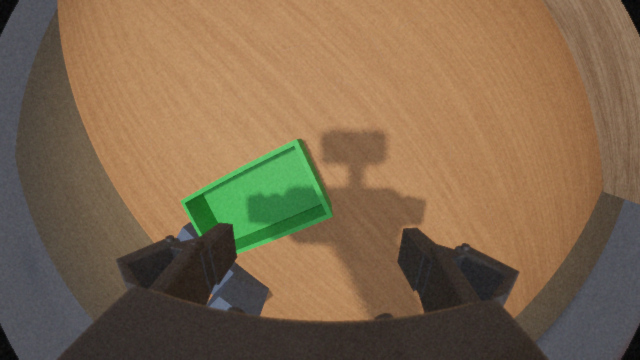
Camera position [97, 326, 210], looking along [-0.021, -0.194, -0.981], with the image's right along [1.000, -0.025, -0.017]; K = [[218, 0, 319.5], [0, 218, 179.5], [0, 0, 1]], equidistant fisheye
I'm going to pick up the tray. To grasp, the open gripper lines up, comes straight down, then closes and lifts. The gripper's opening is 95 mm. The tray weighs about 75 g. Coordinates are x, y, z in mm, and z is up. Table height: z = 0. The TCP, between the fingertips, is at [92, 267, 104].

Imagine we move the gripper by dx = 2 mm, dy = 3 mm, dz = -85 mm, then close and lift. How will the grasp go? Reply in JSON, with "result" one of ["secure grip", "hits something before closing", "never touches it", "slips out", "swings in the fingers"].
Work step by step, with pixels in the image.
Open fingertips: [270, 197] and [372, 199]
Their height above the table: 18 mm
Way in: clear.
The fingers overlap it by 21 mm from their tips.
Width at the pads: 13 mm
Once gripped, the pads press on it about 10° from head-on.
Weight: about 75 g
Center of mass: [256, 201], 67 mm horizontally from the middle of where it's gripped
The pads can hold that.
Answer: {"result": "secure grip"}

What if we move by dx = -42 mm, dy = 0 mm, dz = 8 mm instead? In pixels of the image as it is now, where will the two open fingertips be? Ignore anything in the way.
[171, 241] and [326, 257]

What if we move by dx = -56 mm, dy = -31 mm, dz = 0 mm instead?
[175, 272] and [304, 291]
